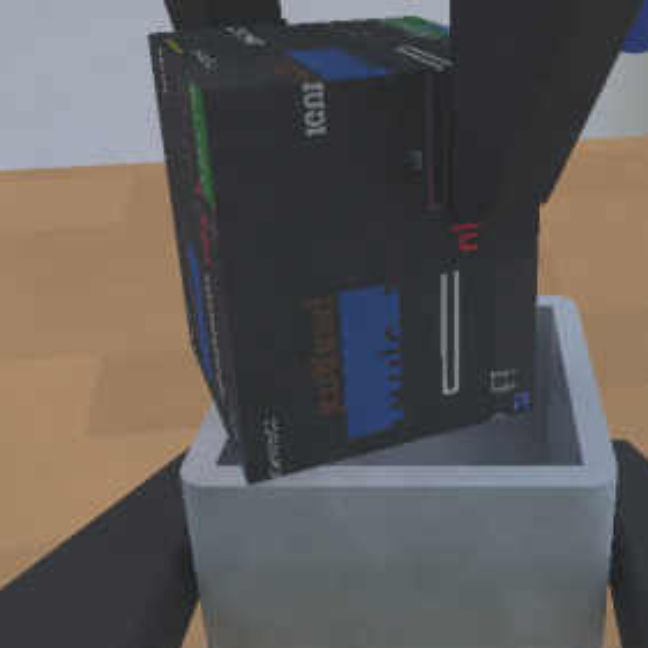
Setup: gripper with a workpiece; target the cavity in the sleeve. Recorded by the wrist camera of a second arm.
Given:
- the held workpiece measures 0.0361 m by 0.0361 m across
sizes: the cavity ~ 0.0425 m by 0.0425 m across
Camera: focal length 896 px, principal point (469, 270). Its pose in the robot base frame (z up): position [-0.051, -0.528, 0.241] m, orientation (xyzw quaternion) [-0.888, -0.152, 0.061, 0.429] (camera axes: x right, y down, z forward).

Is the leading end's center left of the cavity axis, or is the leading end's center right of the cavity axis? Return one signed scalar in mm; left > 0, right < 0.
8

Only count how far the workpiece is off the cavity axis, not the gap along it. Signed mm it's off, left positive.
8 mm

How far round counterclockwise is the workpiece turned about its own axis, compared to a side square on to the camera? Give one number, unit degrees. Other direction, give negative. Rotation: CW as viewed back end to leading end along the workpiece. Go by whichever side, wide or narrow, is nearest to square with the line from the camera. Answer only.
17

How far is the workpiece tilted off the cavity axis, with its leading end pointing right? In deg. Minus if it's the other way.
0

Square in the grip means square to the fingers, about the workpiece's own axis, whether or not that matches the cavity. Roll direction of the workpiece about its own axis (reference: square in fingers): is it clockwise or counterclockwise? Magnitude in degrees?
clockwise, 19 degrees

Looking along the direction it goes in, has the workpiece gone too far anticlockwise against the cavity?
Yes

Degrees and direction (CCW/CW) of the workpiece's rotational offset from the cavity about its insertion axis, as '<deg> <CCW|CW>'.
26 CCW

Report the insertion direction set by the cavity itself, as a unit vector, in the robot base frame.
[0.10, -0.24, -0.97]

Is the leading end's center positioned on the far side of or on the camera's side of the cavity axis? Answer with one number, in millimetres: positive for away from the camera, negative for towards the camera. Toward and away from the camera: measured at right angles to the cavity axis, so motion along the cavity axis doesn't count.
0

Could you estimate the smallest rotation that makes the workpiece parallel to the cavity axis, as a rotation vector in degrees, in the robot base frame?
[0, 0, 0]

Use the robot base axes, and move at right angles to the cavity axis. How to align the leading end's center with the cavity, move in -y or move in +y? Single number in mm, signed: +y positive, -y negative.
4

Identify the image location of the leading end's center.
(351, 376)

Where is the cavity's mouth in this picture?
(410, 372)

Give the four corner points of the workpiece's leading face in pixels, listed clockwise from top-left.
(191, 346), (422, 300), (533, 410), (248, 486)

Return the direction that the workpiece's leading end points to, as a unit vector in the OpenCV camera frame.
[0.00, 0.92, 0.40]

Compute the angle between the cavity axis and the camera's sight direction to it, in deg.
60 degrees

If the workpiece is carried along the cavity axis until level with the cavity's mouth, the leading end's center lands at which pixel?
(351, 377)

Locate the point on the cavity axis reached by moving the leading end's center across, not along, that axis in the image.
(410, 371)
